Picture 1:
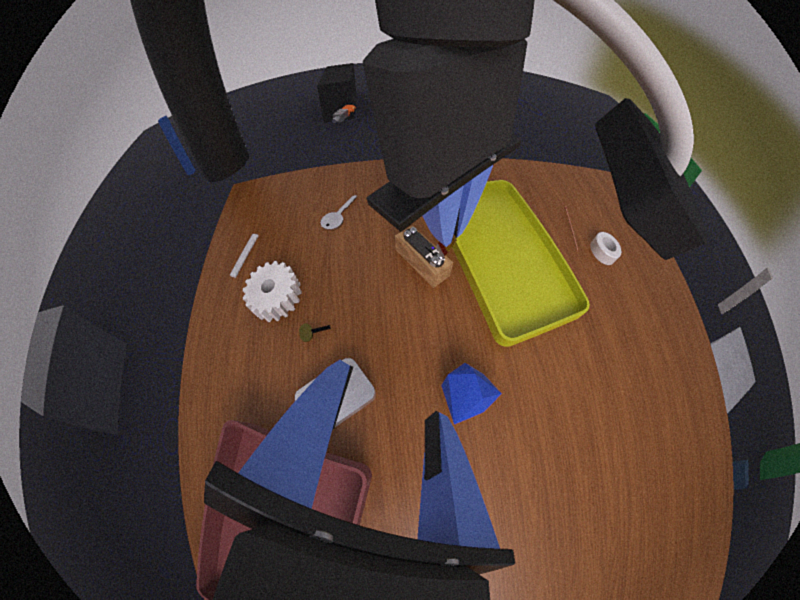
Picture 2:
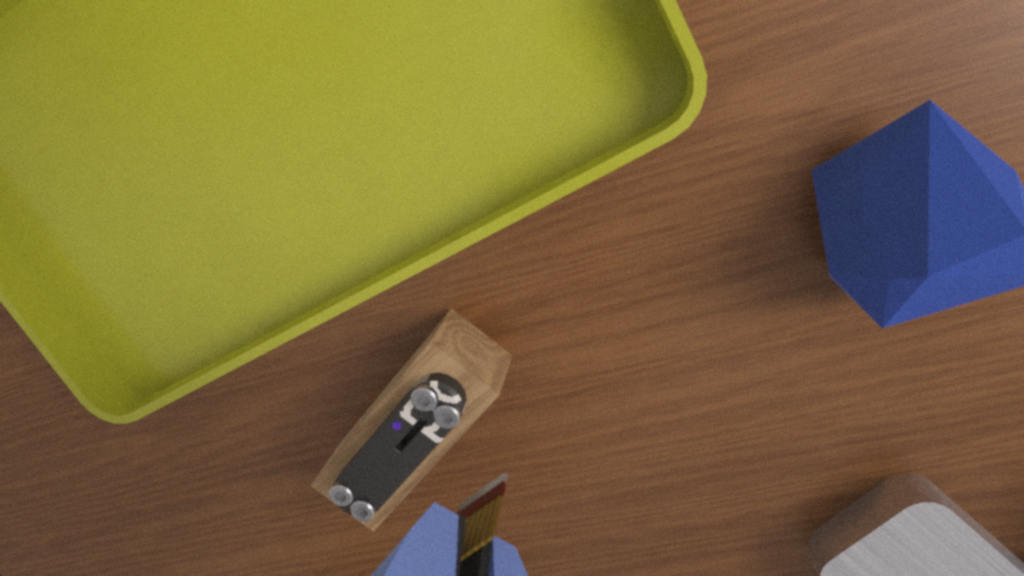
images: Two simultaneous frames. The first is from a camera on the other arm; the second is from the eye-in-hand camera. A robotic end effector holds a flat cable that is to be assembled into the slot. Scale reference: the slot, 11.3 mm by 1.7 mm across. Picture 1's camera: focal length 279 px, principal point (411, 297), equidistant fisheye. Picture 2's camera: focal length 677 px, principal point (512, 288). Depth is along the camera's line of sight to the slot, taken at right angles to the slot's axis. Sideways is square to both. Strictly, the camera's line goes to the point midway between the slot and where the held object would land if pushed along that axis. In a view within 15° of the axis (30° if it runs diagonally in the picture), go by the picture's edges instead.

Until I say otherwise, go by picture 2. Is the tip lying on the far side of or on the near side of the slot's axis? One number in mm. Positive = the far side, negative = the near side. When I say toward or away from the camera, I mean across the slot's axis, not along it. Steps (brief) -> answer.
Picture 2: tip at (484, 489), slot at (410, 435)
Picture 1: tip at (439, 252), slot at (429, 250)
Let g be the gap along the axis, d the offset away from picture 2's camera, and s the offset to the right in picture 2
s ≈ 18.1 mm
In picture 2 it looks 2.5 mm out along the axis: 0.59 g + 0.81 d - 0.08 s = 2.5
In picture 1 it looks 7.3 mm across the axis (right is positive): -0.9 d - 0.43 s = 7.3
Solving: g = 29.7 mm, d = -16.8 mm
Answer: -16.8
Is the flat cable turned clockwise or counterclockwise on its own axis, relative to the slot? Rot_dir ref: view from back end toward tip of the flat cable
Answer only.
clockwise
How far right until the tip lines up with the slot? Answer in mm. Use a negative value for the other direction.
-18.1
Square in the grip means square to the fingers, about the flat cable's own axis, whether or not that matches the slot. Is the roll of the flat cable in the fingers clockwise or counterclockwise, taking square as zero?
clockwise
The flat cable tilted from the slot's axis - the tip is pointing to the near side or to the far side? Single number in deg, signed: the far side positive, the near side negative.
15
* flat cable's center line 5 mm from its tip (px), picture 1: (442, 249)
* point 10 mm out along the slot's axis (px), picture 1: (430, 242)
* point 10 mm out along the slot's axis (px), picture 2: (397, 460)
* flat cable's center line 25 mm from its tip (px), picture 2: (464, 556)
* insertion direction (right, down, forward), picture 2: [0.15, -0.33, 0.93]
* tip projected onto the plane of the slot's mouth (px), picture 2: (508, 408)
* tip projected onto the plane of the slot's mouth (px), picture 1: (435, 274)
